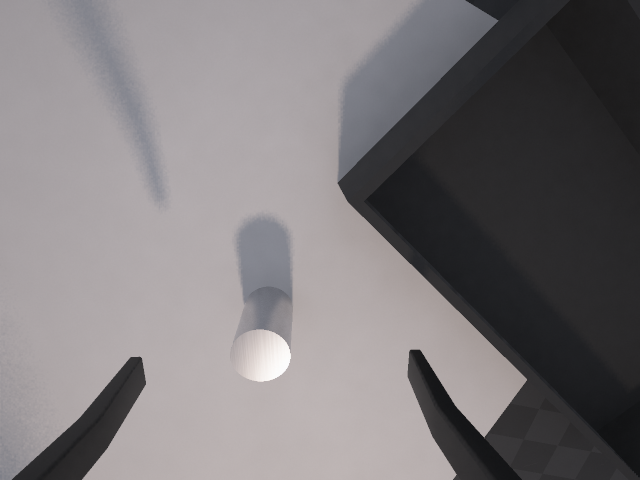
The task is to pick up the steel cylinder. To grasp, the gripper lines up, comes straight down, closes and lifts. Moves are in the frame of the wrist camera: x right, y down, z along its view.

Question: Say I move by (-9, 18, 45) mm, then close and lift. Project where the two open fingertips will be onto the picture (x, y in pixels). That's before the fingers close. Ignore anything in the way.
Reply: (169, 375) and (366, 370)

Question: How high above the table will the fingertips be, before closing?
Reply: 19 mm

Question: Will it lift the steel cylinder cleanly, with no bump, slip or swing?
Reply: No

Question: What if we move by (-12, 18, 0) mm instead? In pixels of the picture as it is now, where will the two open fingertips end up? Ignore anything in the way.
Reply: (108, 423) and (373, 414)

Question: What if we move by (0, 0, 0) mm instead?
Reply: (144, 371) and (408, 363)
